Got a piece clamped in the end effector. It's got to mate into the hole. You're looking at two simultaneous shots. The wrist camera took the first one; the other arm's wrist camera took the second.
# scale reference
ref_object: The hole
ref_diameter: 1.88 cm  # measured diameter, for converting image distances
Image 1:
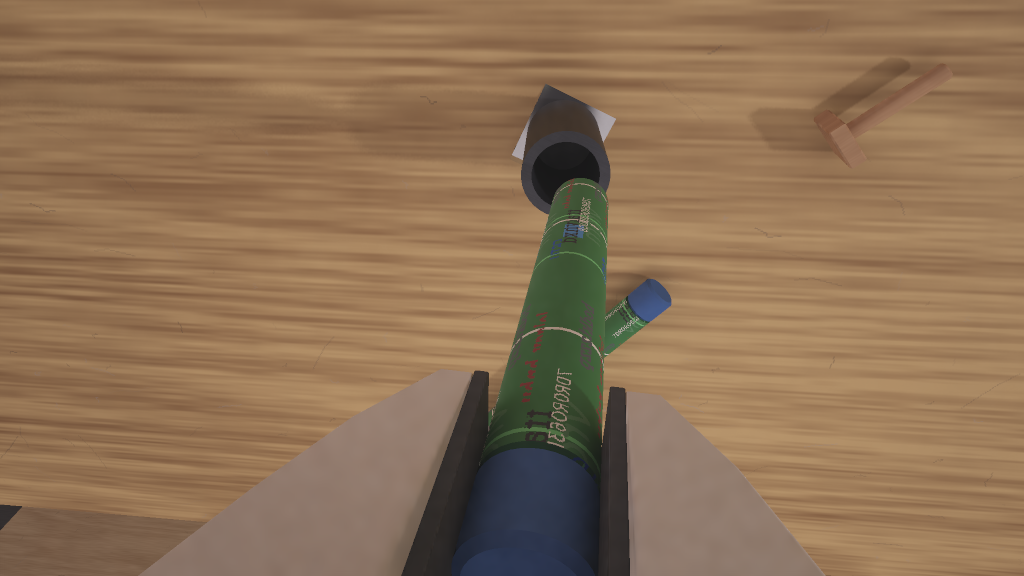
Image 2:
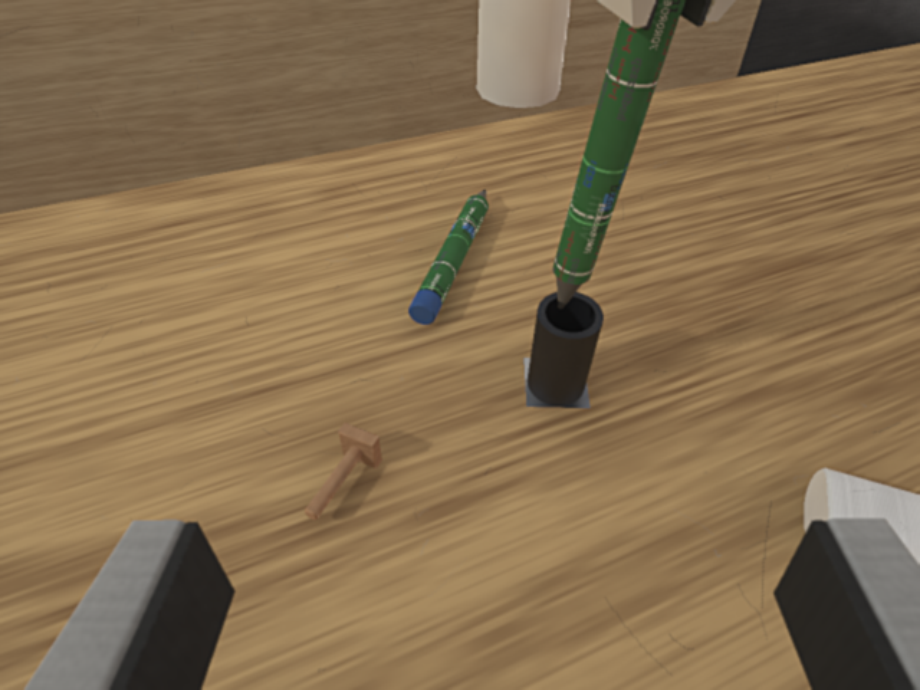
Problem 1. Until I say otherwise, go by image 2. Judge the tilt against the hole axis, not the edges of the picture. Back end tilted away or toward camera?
away
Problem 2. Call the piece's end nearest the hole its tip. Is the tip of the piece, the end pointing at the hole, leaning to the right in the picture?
No
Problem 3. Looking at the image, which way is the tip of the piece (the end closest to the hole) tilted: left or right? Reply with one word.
left
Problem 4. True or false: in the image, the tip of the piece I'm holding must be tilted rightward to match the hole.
True
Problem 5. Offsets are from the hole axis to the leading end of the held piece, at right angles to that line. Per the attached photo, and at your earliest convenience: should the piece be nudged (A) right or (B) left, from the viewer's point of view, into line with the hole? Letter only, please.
A
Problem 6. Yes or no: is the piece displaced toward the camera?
Yes
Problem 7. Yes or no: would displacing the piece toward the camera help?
No
